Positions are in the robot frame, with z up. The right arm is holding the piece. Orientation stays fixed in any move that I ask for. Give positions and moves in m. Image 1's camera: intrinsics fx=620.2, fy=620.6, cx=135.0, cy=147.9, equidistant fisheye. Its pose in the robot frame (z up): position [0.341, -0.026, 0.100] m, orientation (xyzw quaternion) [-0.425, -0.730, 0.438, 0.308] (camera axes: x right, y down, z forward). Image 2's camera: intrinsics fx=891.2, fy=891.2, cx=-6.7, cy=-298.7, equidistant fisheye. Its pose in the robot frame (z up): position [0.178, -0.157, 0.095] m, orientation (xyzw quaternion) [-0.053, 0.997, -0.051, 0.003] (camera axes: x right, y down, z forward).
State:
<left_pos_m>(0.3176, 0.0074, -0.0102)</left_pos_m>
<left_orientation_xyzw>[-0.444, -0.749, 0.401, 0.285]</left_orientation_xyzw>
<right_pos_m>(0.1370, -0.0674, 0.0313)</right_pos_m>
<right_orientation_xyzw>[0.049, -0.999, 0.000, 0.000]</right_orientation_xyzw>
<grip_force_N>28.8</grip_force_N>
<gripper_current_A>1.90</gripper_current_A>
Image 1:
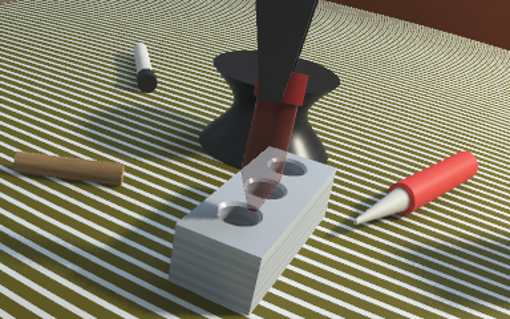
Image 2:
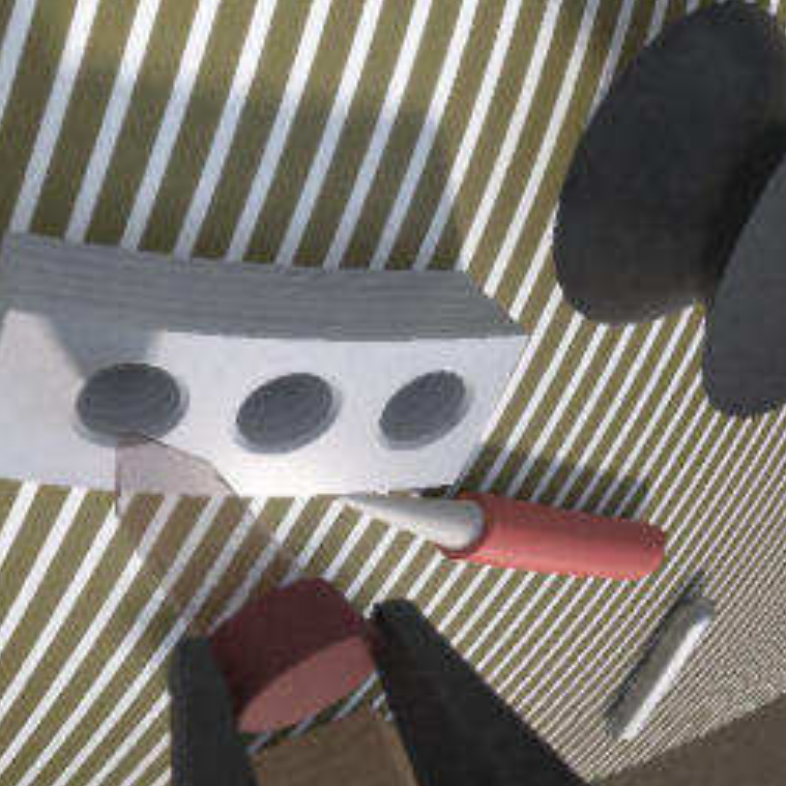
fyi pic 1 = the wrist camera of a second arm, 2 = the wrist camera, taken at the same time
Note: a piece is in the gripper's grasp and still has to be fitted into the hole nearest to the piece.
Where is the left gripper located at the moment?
(0.3176, 0.0074, -0.0102)
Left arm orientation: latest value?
[-0.444, -0.749, 0.401, 0.285]
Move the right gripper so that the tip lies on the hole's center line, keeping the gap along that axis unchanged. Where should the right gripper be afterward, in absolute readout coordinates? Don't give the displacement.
(0.1372, -0.0720, 0.0313)
